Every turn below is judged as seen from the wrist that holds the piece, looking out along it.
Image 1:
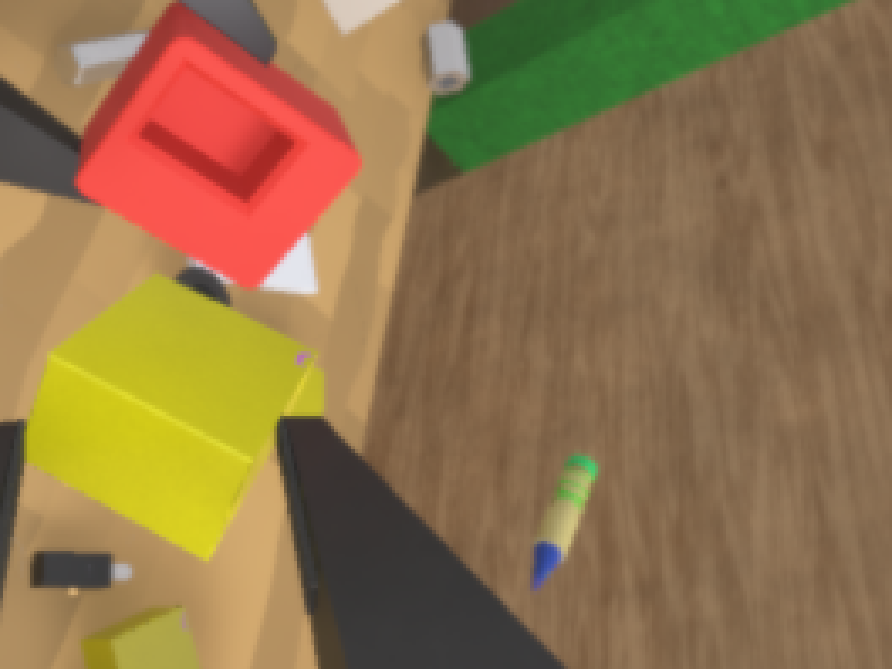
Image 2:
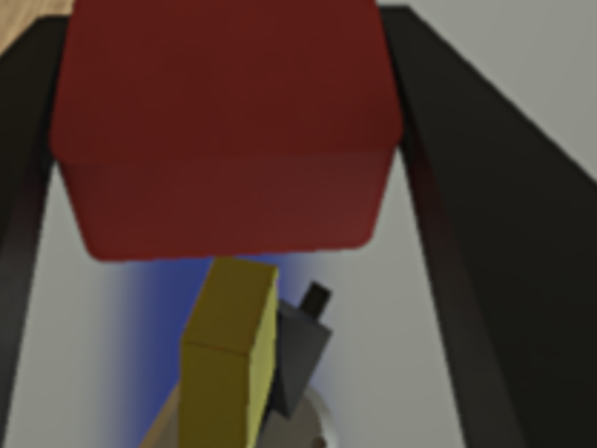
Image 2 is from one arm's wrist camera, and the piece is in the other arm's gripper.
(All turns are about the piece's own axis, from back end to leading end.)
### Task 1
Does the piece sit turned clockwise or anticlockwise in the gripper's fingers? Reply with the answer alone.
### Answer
clockwise
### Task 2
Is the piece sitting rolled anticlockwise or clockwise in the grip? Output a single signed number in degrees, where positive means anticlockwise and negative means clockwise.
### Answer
-20.0
